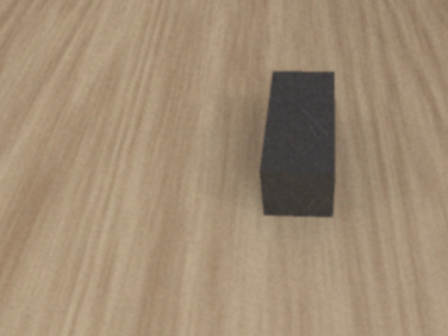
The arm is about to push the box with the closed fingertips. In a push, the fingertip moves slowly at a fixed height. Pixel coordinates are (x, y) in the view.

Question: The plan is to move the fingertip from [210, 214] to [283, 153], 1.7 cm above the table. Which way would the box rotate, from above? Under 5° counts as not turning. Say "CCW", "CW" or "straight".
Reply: CCW
